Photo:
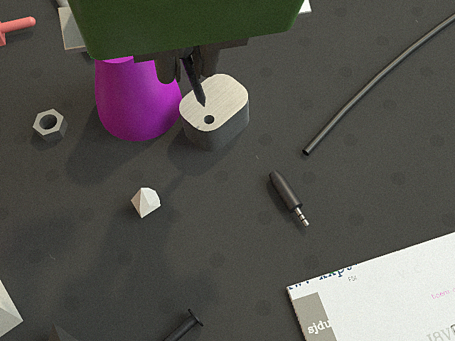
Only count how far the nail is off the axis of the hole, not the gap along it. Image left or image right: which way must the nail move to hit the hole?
Image right
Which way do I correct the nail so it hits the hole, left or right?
right
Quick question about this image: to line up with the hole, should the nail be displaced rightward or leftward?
It should be displaced rightward.
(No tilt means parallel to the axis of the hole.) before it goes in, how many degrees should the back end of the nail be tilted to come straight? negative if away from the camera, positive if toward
+2°
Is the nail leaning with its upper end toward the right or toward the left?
Its upper end is leaning toward the left.
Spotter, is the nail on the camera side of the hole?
No
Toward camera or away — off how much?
3 mm away from the camera.
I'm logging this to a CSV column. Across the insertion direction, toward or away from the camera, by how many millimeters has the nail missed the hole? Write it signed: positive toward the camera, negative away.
-3
